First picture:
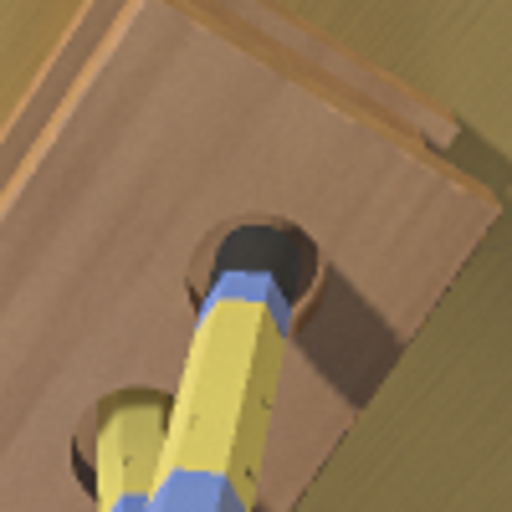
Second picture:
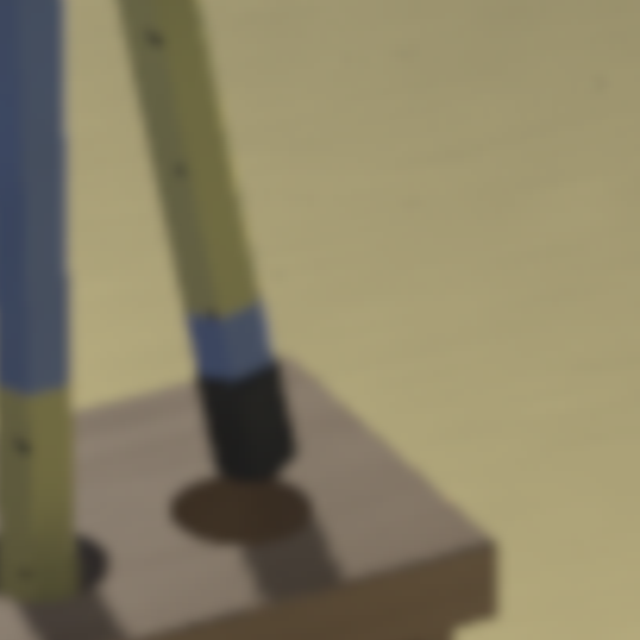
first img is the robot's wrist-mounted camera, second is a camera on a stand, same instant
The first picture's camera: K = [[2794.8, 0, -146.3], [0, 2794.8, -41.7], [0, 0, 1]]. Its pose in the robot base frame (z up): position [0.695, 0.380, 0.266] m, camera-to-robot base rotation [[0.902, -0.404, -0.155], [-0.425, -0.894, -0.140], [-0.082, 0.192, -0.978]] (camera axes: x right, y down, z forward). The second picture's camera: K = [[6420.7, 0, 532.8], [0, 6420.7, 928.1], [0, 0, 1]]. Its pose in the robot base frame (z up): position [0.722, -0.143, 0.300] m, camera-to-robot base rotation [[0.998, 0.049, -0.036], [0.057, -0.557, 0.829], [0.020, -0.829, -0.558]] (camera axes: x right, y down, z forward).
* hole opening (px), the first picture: (256, 280)
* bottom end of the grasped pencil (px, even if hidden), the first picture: (259, 259)
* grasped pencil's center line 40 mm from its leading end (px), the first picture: (207, 474)
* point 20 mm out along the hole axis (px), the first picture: (271, 357)
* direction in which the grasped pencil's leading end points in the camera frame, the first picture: [0.23, -0.28, 0.93]
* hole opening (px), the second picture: (241, 509)
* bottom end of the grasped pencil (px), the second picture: (257, 467)
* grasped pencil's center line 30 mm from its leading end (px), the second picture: (189, 142)
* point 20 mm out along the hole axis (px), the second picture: (240, 292)
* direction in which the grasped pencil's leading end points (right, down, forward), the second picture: [0.16, 0.81, 0.56]
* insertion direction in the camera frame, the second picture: [-0.02, 0.83, 0.56]
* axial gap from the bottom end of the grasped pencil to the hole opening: 2.6 mm
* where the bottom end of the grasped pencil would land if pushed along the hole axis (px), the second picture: (257, 495)
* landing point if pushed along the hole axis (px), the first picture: (257, 250)
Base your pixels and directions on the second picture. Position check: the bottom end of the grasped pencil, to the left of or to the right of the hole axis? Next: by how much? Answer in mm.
right, 1.3 mm
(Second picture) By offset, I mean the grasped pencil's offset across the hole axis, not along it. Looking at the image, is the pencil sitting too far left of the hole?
No
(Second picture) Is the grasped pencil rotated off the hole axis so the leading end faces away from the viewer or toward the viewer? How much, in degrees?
0 degrees
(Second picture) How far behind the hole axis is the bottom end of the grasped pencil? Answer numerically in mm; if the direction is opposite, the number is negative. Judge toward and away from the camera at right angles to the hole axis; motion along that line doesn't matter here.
2.3
